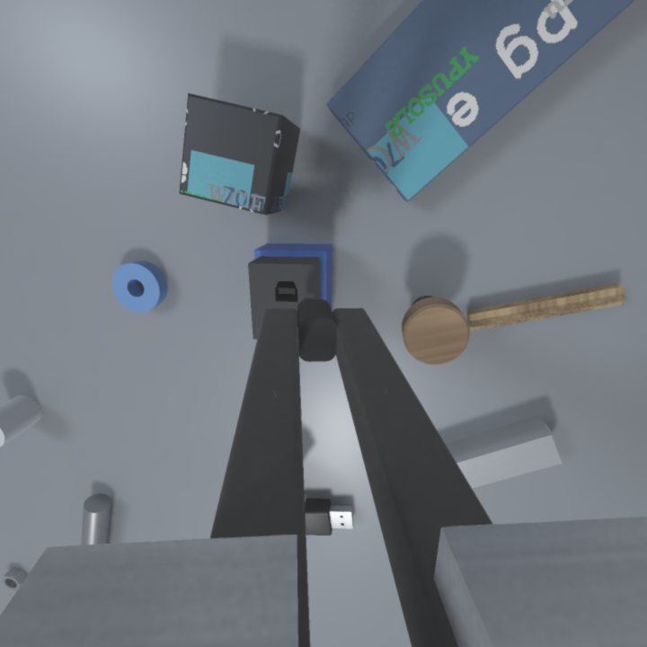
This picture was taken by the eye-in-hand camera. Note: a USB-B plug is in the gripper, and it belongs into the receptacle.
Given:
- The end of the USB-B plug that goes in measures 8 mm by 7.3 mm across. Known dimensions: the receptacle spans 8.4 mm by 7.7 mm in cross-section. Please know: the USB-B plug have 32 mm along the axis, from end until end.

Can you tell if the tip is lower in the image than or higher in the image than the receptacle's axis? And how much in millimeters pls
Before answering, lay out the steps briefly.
Tip at (312, 307), receptacle at (286, 291)
Gap along the axis ≈ 7.5 mm
Pushed straight in, it lands at (315, 301)
Its miss has a component of 8.8 px down in the image
Scale that way ≈ 2.63 px/mm
Offset = 8.8 / 2.63 = 3.3 mm
Answer: Lower, 3.3 mm
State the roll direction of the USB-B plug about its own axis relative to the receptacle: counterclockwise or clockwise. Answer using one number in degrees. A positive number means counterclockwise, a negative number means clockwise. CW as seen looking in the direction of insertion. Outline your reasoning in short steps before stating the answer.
Across its tip, its midline runs from (300, 307) to (323, 307)
Matched to the receptacle, that would run from (300, 307) to (323, 306)
So it's rolled about 1° clockwise
Answer: -1
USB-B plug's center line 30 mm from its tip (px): (317, 337)
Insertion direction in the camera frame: [0.13, -0.32, 0.94]
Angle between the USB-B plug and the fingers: 0 degrees
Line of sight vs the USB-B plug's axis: 17 degrees
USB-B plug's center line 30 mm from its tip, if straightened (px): (295, 338)
